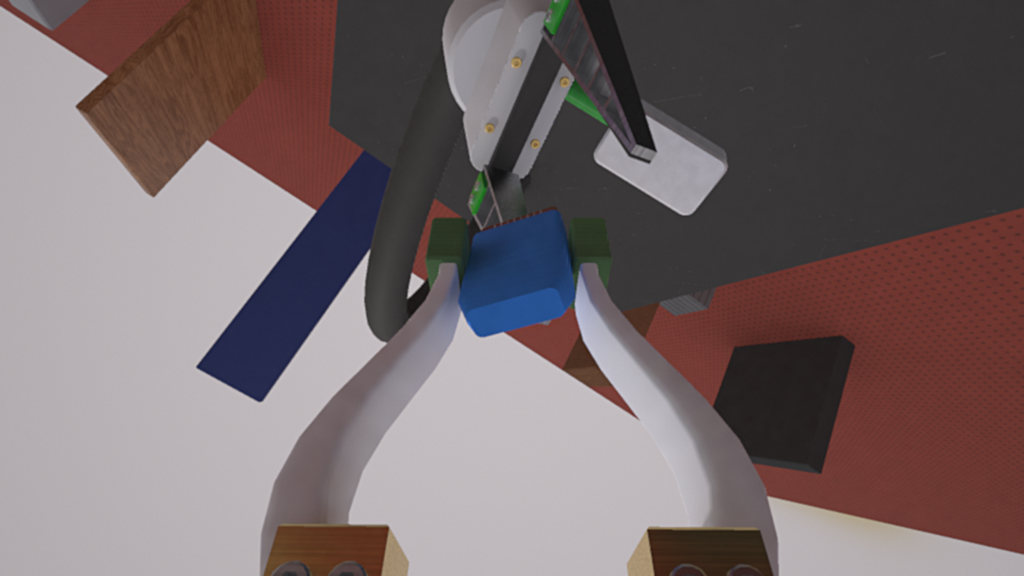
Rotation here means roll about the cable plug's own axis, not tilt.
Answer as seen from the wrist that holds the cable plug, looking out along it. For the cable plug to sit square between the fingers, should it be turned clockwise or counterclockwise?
Clockwise

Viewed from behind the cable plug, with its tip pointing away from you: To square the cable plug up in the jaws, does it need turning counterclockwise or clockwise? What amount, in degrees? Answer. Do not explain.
Clockwise, 19°
